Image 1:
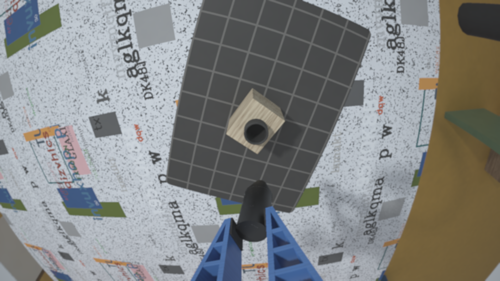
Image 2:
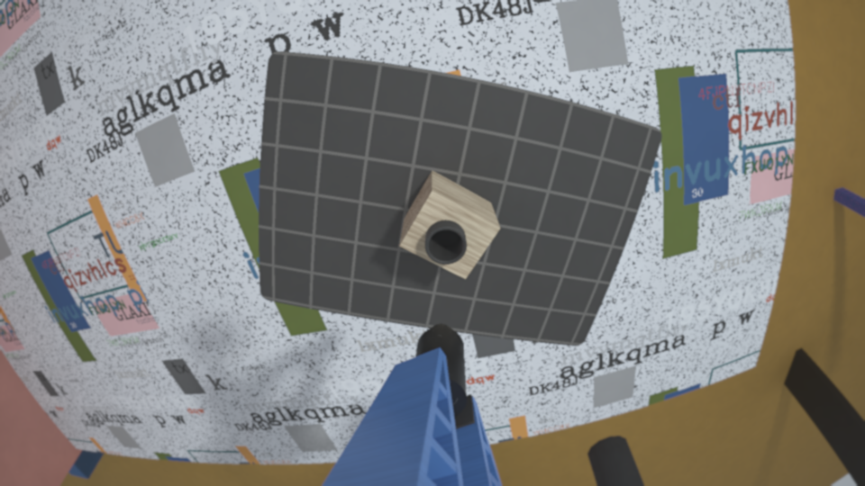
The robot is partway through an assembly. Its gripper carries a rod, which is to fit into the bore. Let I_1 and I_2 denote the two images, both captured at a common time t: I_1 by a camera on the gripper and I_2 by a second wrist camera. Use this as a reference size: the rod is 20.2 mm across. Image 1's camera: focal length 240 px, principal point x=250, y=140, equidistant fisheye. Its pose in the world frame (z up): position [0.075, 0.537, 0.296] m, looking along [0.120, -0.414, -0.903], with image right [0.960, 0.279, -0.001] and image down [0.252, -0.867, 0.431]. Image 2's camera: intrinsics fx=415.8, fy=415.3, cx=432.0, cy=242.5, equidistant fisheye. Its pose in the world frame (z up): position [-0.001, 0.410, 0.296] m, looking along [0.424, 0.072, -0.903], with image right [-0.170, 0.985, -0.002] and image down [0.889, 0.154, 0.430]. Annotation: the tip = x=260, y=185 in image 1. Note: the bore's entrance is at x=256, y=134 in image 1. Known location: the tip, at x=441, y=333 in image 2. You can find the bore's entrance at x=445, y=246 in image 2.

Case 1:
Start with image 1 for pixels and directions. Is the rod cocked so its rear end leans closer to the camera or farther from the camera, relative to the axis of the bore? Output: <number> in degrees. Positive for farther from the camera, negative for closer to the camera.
1
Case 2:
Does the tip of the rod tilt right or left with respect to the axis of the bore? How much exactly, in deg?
Right, 8°
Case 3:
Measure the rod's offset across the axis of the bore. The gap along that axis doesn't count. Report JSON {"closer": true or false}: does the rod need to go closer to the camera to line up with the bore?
{"closer": true}
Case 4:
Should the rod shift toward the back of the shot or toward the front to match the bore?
Toward the front
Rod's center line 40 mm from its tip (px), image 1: x=253, y=222
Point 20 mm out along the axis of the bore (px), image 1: x=256, y=142
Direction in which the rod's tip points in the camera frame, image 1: [0.15, -0.44, 0.88]
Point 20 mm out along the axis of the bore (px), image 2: x=446, y=261
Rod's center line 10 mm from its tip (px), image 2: x=440, y=344
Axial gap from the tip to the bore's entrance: 86.2 mm
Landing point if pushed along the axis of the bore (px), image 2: x=438, y=249
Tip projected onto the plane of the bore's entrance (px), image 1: x=257, y=138
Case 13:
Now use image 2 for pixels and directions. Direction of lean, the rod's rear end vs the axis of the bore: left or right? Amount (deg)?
Left, 2°
